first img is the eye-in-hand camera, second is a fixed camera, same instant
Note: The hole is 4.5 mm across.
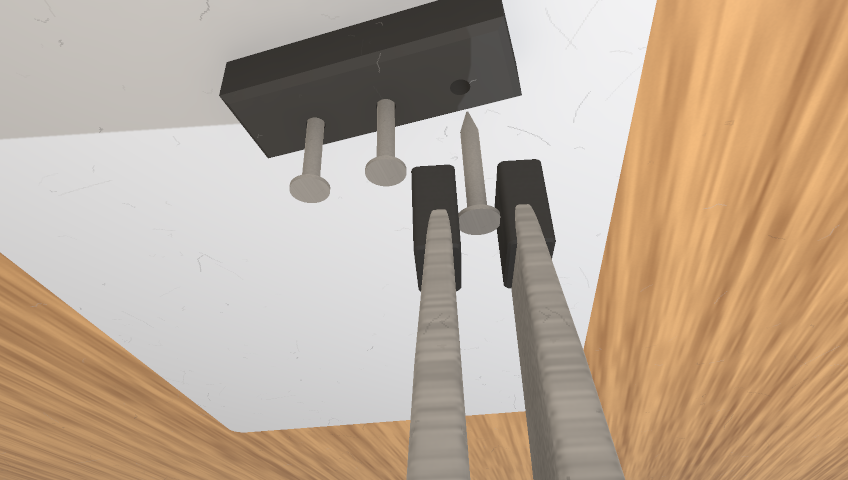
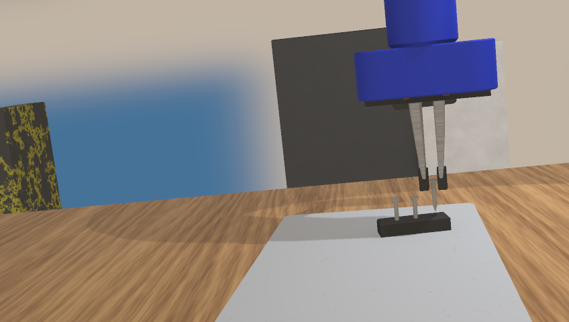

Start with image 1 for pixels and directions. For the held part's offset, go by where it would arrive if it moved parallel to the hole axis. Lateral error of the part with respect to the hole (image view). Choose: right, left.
Right
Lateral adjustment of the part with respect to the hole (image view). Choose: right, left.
Left
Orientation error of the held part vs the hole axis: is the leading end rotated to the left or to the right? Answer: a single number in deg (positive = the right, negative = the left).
0
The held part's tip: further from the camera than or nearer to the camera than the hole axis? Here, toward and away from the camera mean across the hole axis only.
further
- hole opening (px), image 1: (460, 87)
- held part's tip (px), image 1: (467, 112)
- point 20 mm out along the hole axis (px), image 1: (466, 154)
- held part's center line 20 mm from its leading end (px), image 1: (474, 182)
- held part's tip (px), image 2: (435, 211)
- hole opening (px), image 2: (434, 215)
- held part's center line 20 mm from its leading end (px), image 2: (433, 190)
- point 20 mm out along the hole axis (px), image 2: (432, 194)
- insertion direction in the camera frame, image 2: [0.11, 0.98, 0.15]
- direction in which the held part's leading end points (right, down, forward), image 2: [0.11, 0.98, 0.15]
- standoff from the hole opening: 5 mm
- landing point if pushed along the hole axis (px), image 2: (435, 216)
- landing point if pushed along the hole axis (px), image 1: (465, 97)
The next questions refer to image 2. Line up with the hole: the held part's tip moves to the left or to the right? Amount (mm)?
left, 1 mm
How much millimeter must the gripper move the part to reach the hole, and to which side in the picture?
1 mm to the left
